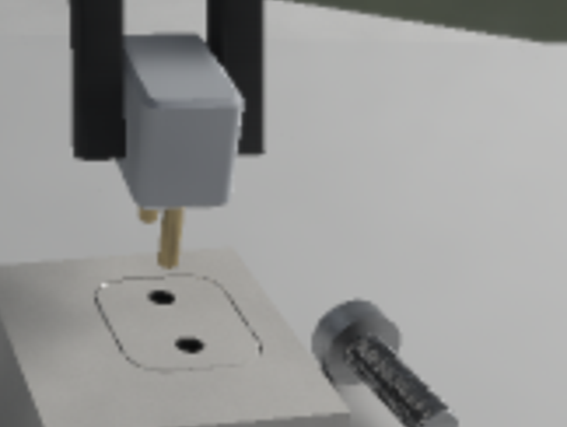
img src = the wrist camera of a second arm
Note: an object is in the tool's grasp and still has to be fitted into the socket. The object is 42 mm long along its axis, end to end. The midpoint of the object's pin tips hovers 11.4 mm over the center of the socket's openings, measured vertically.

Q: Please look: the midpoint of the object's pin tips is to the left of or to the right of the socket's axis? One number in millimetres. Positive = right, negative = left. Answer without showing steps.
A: -5.4

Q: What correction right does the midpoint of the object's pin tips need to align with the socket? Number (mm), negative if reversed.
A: +5.4

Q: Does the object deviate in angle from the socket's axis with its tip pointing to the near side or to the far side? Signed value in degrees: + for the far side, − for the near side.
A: +2

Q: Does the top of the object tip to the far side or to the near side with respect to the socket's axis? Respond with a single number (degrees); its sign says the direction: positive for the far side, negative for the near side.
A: -2

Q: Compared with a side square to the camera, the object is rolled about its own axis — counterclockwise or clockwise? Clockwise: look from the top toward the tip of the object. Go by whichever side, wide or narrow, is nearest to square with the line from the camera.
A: Counterclockwise

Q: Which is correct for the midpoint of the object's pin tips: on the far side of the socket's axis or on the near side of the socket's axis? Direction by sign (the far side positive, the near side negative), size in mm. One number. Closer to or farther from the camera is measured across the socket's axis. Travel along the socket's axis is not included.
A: +13.1

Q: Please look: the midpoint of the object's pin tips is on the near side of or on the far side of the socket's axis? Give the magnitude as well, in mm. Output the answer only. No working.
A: Far side, 13.1 mm

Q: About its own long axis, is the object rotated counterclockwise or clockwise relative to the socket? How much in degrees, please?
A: Clockwise, 4°

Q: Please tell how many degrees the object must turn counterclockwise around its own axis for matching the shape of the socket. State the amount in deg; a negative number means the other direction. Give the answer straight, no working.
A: +4
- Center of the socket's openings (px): (175, 320)
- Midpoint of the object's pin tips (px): (157, 241)
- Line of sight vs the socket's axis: 58°
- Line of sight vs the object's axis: 60°
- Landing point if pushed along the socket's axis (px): (153, 286)
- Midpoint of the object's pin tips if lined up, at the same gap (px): (180, 274)
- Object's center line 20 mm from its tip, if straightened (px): (165, 158)
